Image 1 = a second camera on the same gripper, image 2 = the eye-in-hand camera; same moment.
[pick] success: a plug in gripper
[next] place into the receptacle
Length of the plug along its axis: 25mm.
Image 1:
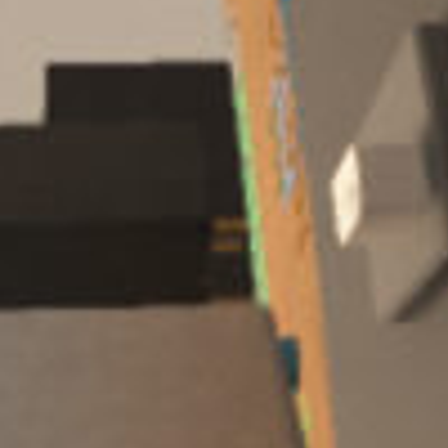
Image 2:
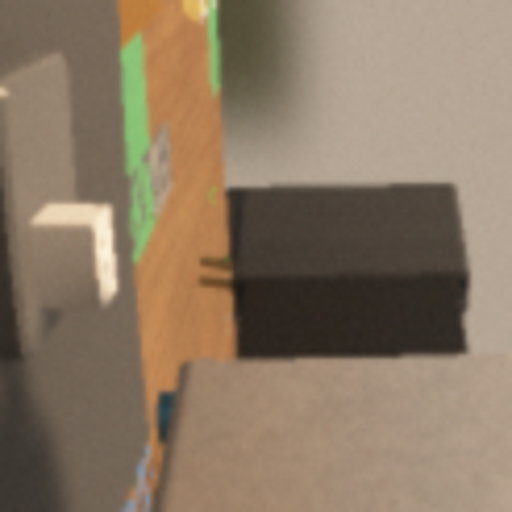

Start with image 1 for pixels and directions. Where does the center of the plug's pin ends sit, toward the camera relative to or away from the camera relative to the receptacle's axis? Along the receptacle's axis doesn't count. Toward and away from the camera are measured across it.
toward
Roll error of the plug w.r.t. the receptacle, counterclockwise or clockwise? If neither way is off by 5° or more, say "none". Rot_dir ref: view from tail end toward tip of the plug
counterclockwise
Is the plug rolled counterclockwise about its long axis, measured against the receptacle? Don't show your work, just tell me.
yes
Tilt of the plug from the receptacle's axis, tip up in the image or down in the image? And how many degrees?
Can't tell exactly from this view: probably between 22° up and 6° down. I'd look again from closer, or from another side.
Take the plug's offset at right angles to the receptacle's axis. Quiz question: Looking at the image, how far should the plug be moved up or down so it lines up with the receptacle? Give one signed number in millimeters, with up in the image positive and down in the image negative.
+4.1 mm
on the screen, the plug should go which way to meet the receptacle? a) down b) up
b
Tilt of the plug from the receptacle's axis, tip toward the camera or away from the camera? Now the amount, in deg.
Hard to tell from this view: somewhere between 16° toward and 12° away. I'd look again from closer, or from another side.
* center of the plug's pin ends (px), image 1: (244, 234)
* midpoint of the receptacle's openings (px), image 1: (346, 196)
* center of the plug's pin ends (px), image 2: (199, 270)
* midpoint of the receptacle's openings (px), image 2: (105, 257)
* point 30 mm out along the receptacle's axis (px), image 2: (331, 257)
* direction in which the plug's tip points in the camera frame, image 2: [-0.99, -0.14, -0.03]
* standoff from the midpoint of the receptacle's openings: 13.3 mm
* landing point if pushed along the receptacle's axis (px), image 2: (98, 269)
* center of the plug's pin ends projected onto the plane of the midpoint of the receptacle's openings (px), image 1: (351, 228)
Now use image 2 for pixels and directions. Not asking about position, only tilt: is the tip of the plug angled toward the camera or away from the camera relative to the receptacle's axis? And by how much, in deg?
Can't tell exactly from this view: somewhere between 14° toward and 14° away. A closer look or another angle would help.
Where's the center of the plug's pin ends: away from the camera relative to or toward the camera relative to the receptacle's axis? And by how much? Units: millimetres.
toward, 4.1 mm
